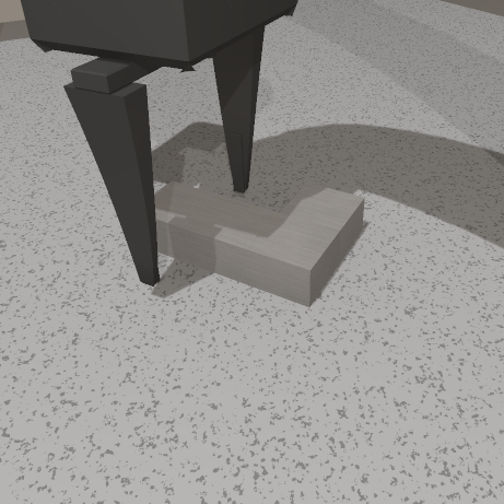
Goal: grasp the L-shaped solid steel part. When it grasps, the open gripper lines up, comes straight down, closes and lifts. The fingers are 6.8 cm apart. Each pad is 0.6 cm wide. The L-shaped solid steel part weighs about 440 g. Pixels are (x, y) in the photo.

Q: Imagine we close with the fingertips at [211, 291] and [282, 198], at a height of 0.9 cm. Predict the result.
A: It's held firmly, and lifts cleanly.
